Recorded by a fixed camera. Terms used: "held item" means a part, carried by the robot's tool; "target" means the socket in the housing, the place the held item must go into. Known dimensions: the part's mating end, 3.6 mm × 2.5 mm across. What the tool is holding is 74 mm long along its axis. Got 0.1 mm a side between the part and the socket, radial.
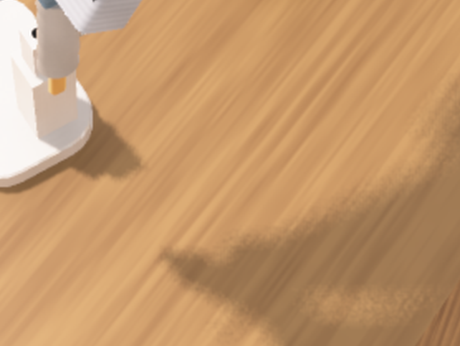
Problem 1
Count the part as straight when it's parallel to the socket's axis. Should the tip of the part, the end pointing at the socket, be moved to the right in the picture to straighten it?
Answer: Yes

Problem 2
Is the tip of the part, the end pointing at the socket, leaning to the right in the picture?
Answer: No

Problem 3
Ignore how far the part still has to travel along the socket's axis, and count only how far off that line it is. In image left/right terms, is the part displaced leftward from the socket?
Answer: No

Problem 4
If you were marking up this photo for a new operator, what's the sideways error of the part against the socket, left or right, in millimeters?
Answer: Right, 2.6 mm

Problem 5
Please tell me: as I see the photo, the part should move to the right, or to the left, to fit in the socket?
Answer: To the left

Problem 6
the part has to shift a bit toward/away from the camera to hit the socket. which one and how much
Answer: away, 20.7 mm

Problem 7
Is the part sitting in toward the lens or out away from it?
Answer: in
